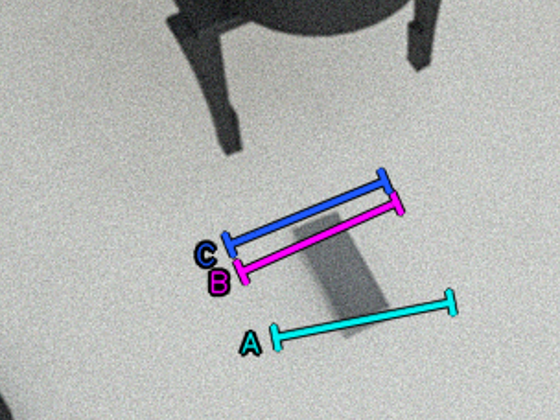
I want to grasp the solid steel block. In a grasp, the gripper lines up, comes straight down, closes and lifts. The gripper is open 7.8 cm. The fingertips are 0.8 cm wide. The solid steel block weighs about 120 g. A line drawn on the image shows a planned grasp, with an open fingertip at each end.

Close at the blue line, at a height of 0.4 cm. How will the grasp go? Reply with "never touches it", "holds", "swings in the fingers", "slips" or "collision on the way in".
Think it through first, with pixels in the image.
Open fingertips: (229, 244) and (385, 181)
Way in: clear.
Between the pads: nothing. They close 0.6 cm to the side of it.
Answer: never touches it
